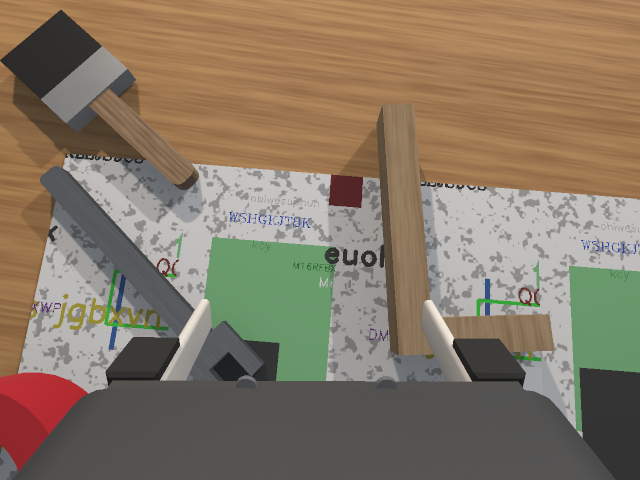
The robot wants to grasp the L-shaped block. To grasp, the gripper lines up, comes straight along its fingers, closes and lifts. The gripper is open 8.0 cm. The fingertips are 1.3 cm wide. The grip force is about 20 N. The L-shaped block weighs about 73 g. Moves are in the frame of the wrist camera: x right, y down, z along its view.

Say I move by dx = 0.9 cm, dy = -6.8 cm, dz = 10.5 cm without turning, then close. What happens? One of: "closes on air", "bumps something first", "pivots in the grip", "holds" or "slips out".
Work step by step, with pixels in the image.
Open fingertips: [270, 178] and [393, 179]
Their height above the table: 1.5 cm
Way in: a finger hits the L-shaped block at [400, 194].
Answer: bumps something first

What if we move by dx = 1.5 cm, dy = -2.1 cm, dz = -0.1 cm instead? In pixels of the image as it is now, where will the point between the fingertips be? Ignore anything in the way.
[356, 259]
